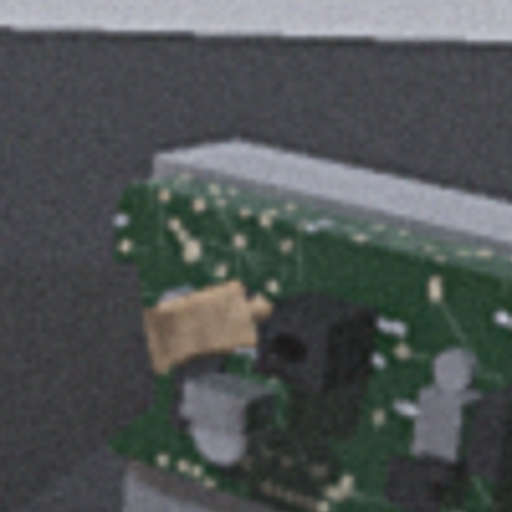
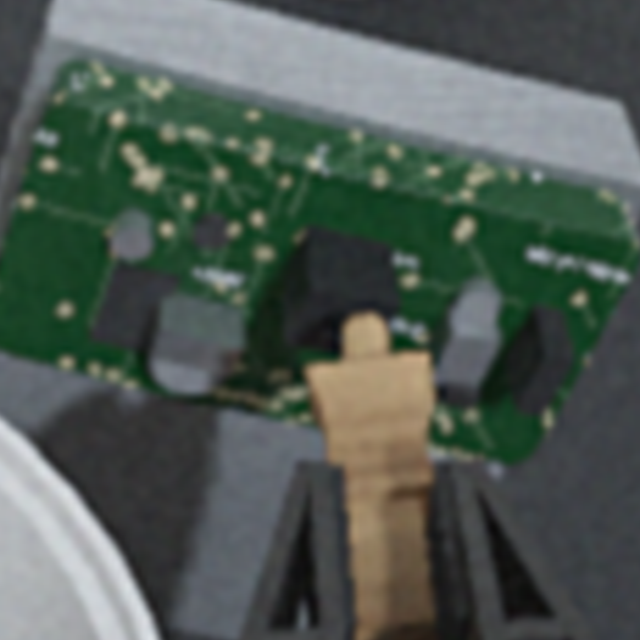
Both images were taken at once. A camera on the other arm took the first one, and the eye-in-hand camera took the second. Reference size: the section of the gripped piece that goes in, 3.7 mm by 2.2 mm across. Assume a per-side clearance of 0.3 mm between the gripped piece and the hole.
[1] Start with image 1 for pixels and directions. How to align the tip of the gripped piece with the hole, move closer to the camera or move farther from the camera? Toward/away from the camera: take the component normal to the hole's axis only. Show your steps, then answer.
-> Image 1: leading end at (260, 309), hole at (289, 349)
Image 2: leading end at (364, 323), hole at (342, 325)
Let g be the gap along the axis, d the offset away from image 1's camera, and s the offset downward in image 1
s ≈ -4.7 mm
In image 1 it looks 1.5 mm out along the axis: 0.59 g + 0.81 d + 0.02 s = 1.5
In image 2 it looks 1.9 mm across the axis (right is positive): -1.0 d + 0.09 s = 1.9
Solving: g = 5.9 mm, d = -2.3 mm
Answer: Farther
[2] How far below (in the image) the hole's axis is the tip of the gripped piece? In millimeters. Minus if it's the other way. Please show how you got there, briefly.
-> Leading end at (260, 309), hole at (289, 349)
Gap along the axis ≈ 5.7 mm
Pushed straight in, it lands at (292, 300)
Its miss has a component of 45.7 px up in the image
Scale that way ≈ 9.77 px/mm
Offset = 45.7 / 9.77 = 4.7 mm
Answer: -4.7
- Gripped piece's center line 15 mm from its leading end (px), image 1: (168, 336)
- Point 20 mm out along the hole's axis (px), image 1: (170, 387)
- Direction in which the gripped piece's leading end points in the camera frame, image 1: [0.62, -0.12, 0.78]
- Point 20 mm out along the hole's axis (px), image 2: (355, 474)
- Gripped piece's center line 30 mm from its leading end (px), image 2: (387, 571)
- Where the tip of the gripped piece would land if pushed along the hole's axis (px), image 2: (359, 283)
